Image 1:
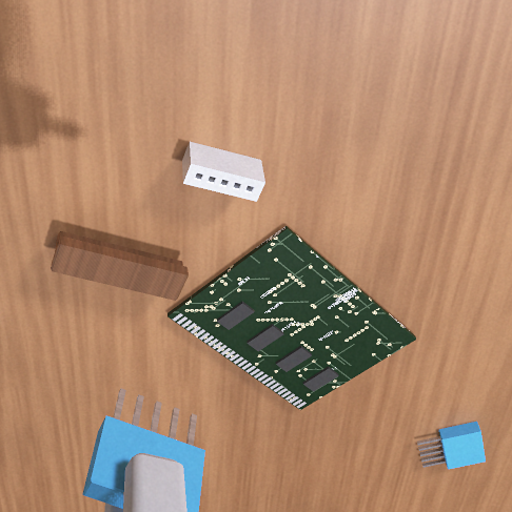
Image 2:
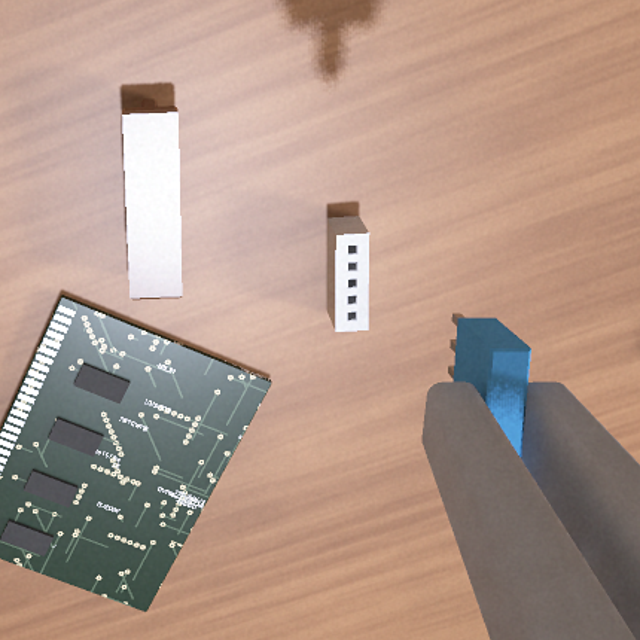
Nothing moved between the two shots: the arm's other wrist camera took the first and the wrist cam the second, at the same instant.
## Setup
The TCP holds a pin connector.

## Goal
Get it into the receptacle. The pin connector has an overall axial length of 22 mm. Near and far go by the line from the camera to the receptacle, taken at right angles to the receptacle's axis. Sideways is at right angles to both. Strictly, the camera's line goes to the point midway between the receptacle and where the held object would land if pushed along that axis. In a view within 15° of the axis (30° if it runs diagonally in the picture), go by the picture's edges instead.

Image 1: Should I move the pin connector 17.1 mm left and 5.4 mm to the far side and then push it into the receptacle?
No. That move goes the wrong way. Tilt the pin connector's back end 8° right and 3° to the far side, pivoting on its leading end. Turn it 4° counterclockwise, as seen from its back end. Shift the pin connector 17.1 mm right and 5.4 mm to the far side. Then slide it straight in.
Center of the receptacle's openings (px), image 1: [224, 183]
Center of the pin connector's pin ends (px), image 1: [158, 403]
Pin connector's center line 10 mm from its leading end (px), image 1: [150, 446]
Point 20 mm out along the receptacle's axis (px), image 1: [229, 230]
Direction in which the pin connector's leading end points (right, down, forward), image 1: [0.11, -0.58, 0.81]
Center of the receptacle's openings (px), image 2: [352, 283]
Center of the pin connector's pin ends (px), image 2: [452, 369]
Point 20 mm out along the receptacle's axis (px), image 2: [372, 323]
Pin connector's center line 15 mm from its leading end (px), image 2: [485, 407]
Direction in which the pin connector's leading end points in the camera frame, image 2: [0.01, -0.26, 0.97]
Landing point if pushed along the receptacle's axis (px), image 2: [347, 196]
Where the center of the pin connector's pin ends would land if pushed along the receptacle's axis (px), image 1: [157, 169]
